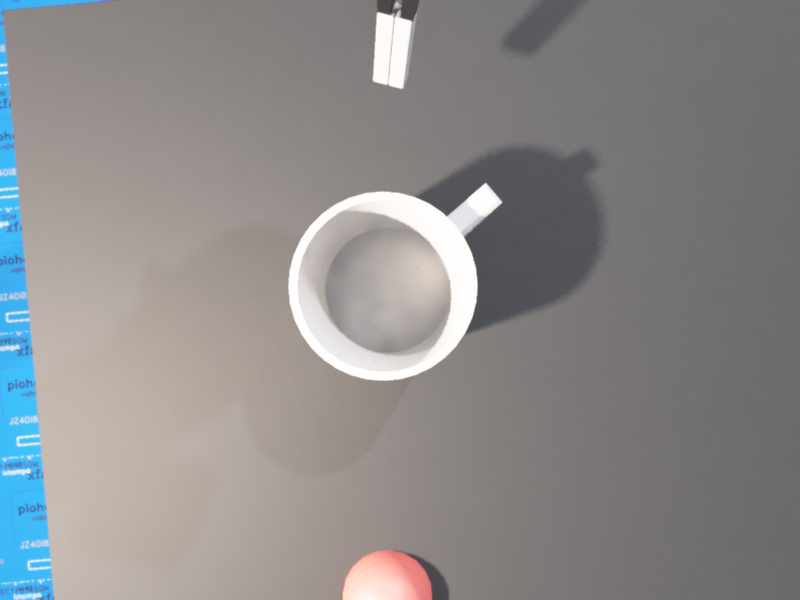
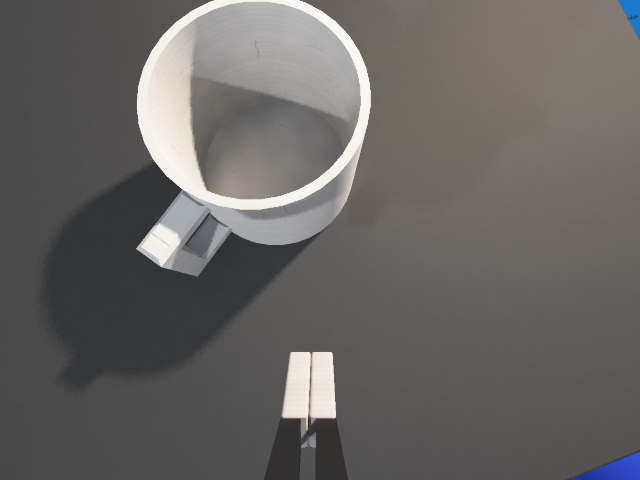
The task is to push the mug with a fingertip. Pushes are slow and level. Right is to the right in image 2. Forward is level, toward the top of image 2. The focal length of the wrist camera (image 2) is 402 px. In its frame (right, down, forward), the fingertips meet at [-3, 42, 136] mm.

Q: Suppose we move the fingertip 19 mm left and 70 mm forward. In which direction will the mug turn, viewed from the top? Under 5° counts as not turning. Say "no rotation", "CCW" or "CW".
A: no rotation
